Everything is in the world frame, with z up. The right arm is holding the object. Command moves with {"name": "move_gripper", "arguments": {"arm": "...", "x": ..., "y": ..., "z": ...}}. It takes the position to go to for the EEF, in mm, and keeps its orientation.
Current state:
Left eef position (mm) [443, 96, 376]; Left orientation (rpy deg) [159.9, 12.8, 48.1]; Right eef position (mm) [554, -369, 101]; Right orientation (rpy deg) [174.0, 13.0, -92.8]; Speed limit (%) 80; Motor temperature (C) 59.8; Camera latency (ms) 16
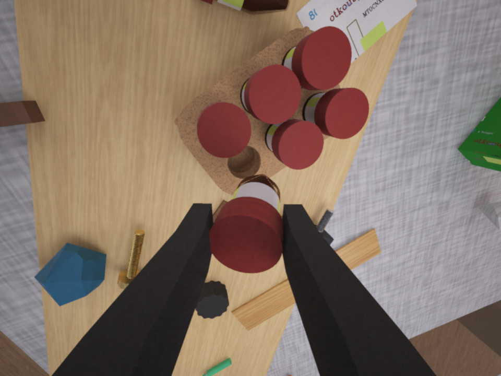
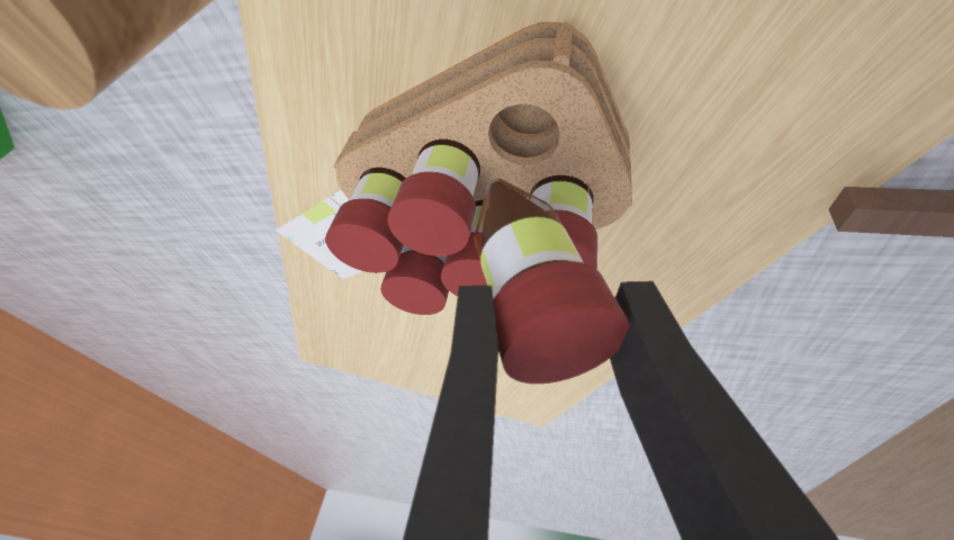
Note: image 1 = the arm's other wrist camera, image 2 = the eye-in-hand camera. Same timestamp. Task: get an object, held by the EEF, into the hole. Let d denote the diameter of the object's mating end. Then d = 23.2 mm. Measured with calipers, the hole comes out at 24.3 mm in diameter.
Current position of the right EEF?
[554, -369, 101]

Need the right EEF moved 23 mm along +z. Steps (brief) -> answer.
Now at [554, -369, 101]
Move by [0, 0, 23]
x: 554 + 0 = 554
y: -369 + 0 = -369
z: 101 + 23 = 124
Final answer: {"name": "move_gripper", "arguments": {"arm": "right", "x": 554, "y": -369, "z": 124}}
